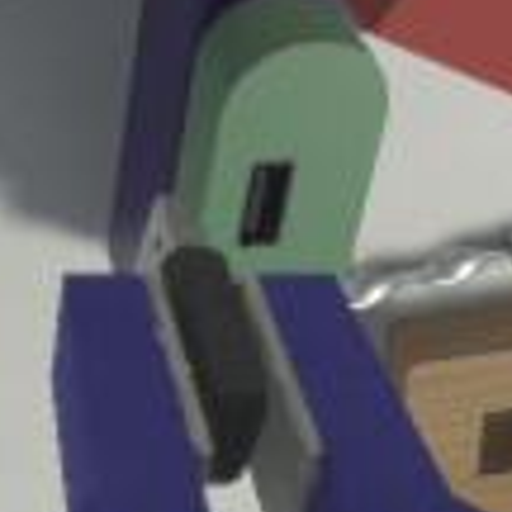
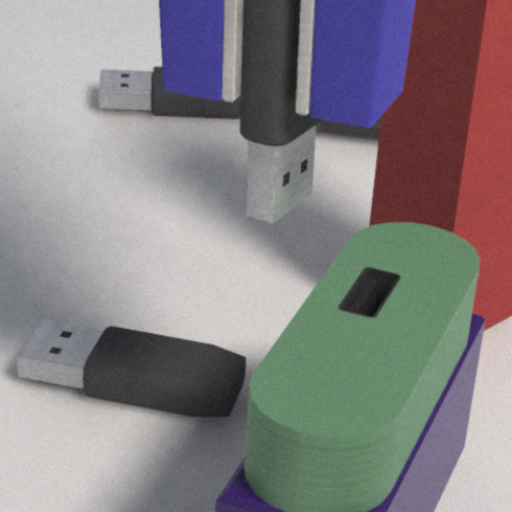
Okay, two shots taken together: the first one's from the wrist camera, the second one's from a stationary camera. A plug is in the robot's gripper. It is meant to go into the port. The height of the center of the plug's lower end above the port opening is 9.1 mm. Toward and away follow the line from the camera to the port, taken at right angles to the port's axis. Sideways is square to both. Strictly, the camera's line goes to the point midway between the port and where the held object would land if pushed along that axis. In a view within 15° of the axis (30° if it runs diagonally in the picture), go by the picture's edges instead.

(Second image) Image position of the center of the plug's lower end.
(279, 205)

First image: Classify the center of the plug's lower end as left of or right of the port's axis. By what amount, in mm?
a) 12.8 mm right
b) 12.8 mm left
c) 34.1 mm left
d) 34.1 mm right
b

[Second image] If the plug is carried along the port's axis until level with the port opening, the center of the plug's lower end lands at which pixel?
(275, 260)

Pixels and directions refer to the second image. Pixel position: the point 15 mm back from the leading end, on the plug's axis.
(283, 106)

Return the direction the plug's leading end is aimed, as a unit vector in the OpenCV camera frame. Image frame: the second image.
[-0.05, 0.85, 0.52]

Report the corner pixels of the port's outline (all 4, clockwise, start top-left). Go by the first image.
(254, 163), (294, 162), (276, 244), (237, 245)

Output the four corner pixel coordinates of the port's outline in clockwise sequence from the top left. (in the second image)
(367, 268), (399, 275), (373, 317), (339, 308)

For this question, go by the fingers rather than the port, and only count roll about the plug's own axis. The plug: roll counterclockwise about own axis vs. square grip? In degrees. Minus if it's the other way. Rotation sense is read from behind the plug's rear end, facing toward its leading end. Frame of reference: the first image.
-8

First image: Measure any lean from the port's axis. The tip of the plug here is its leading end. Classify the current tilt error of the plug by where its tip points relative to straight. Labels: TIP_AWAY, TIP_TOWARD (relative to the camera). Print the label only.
TIP_AWAY

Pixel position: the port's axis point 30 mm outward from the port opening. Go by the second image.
(392, 96)

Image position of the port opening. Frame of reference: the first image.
(265, 204)

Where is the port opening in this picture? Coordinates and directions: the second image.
(370, 292)

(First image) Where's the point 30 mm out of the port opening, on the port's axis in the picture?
(336, 361)

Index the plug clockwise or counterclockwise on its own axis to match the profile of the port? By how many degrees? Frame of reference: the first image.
8° counterclockwise

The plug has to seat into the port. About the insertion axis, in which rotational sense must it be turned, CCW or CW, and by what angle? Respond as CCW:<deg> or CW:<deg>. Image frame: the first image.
CCW:8

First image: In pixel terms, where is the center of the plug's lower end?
(161, 237)

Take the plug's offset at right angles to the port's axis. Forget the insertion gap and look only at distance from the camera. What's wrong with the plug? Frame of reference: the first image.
Too close to the camera.

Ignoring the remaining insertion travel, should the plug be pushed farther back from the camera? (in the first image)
Yes.

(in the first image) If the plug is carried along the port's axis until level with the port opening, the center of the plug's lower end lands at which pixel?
(145, 194)

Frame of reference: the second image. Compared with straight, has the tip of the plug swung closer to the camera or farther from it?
closer

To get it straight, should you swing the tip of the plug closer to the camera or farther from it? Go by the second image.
farther

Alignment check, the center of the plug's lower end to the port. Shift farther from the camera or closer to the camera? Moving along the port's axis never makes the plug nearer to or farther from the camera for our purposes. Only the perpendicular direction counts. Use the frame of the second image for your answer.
closer

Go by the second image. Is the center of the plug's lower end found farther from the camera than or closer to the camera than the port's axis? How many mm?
6.2 mm farther
